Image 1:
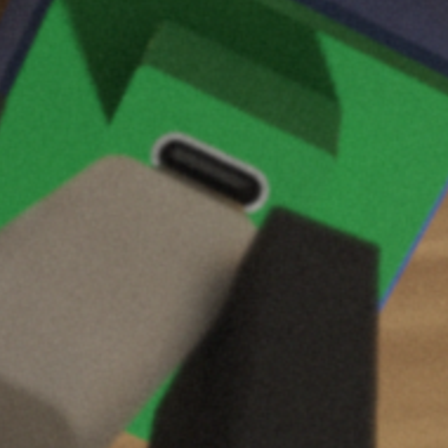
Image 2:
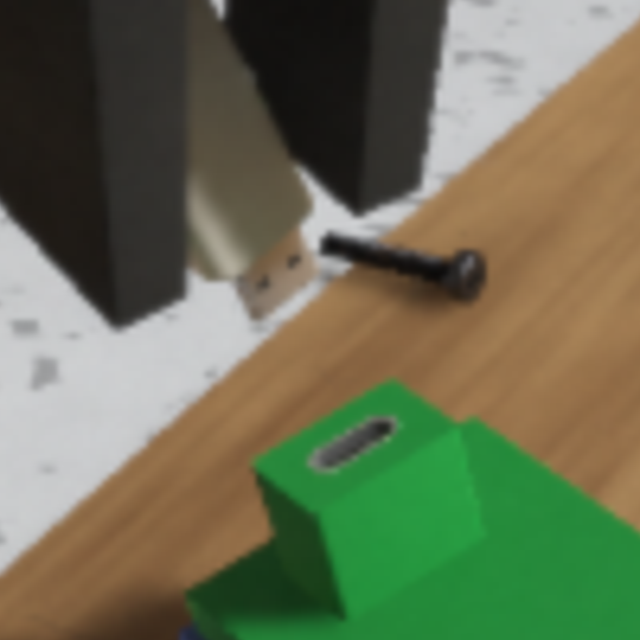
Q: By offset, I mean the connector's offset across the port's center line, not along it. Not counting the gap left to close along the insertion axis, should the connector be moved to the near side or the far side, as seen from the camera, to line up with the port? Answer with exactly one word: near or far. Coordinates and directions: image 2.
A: near

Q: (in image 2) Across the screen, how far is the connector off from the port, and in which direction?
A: 2.4 mm to the left

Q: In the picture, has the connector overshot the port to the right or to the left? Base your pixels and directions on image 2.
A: It has overshot to the left.

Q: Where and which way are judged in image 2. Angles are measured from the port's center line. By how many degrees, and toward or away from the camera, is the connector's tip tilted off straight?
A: 2.0 degrees, away from the camera.

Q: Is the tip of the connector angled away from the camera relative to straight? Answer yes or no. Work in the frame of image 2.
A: yes

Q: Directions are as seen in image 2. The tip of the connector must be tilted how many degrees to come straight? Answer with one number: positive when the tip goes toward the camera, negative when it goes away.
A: +2.0°

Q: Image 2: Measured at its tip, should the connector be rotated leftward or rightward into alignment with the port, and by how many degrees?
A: Leftward, 9.9°
